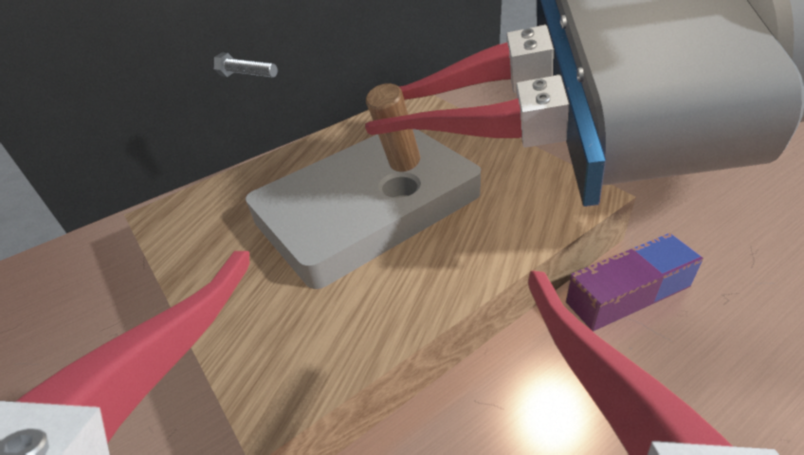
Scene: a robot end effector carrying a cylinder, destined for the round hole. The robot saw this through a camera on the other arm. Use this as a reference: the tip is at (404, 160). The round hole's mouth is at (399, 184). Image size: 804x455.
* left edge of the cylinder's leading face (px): (390, 163)
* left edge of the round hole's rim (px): (381, 186)
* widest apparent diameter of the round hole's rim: 36 px
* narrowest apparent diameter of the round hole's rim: 21 px
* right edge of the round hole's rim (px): (417, 182)
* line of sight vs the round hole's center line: 54 deg
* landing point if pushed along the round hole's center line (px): (406, 177)
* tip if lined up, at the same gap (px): (397, 168)
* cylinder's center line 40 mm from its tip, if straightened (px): (397, 84)
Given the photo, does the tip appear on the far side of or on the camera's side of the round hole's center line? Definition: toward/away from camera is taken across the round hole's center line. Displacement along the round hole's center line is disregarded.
far side
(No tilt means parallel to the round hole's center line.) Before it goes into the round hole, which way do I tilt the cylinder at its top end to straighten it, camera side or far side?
Far side
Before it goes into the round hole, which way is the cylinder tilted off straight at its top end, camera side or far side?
Camera side
